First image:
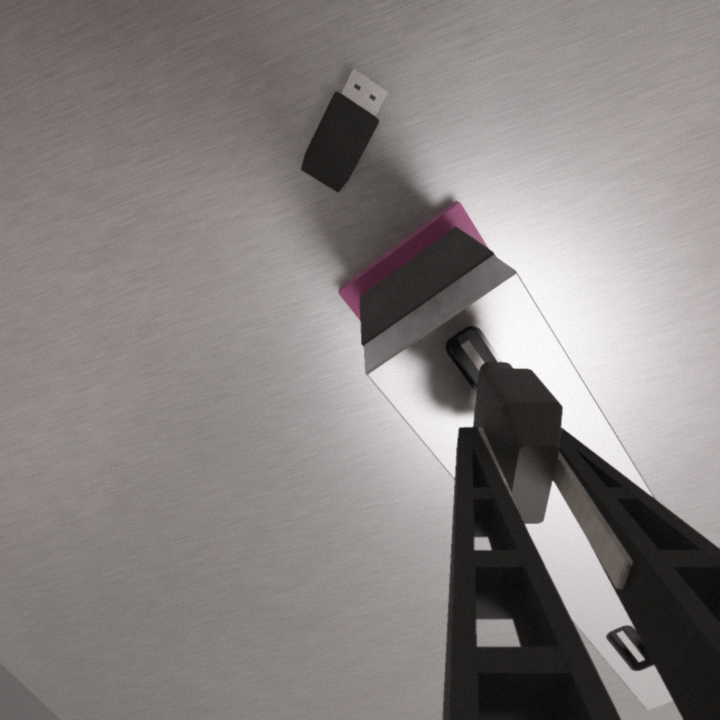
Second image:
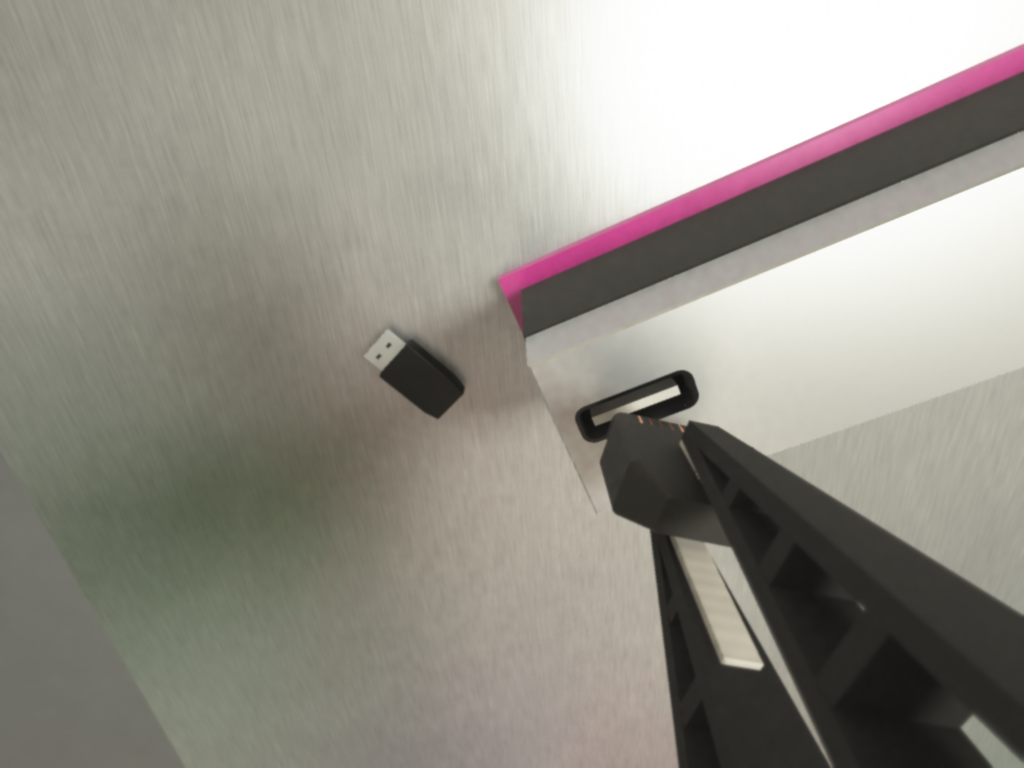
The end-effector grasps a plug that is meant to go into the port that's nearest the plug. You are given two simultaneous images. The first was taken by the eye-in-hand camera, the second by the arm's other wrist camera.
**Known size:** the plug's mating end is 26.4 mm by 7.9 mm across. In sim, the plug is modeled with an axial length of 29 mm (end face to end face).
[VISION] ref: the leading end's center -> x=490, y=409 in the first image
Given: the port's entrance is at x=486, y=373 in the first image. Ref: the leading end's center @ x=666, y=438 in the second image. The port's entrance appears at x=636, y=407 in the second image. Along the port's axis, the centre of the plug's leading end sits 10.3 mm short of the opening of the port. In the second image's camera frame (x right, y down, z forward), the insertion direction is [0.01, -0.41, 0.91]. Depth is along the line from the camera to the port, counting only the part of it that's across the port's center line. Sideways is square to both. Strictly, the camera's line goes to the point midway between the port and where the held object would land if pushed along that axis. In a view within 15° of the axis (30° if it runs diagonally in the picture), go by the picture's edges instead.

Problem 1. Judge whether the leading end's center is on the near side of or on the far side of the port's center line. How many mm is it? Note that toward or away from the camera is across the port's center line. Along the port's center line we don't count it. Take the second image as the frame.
Far side, 4.3 mm
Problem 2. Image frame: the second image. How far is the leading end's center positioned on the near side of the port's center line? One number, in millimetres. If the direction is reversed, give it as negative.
-4.3
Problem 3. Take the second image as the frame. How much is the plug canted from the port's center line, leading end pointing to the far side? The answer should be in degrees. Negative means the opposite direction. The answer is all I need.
0
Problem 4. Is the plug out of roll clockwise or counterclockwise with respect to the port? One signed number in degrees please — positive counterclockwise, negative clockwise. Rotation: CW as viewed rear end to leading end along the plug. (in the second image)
-37
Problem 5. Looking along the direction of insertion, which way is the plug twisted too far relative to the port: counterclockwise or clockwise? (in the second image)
clockwise
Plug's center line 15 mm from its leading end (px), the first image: x=509, y=444
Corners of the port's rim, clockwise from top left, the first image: x=445, y=344, x=473, y=326, x=524, y=399, x=497, y=415
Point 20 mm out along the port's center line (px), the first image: x=510, y=411
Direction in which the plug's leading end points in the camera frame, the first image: [-0.01, -0.41, 0.91]
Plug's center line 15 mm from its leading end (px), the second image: x=687, y=477
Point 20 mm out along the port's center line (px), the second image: x=657, y=452
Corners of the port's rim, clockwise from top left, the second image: x=576, y=413, x=686, y=371, x=696, y=401, x=588, y=441
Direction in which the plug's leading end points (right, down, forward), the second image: [0.01, -0.41, 0.91]
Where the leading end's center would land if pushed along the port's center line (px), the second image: x=655, y=416
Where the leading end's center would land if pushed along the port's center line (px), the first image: x=479, y=389
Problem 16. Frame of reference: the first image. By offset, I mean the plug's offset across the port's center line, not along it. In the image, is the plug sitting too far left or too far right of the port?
Left
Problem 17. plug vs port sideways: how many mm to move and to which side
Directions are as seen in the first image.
3.7 mm, right
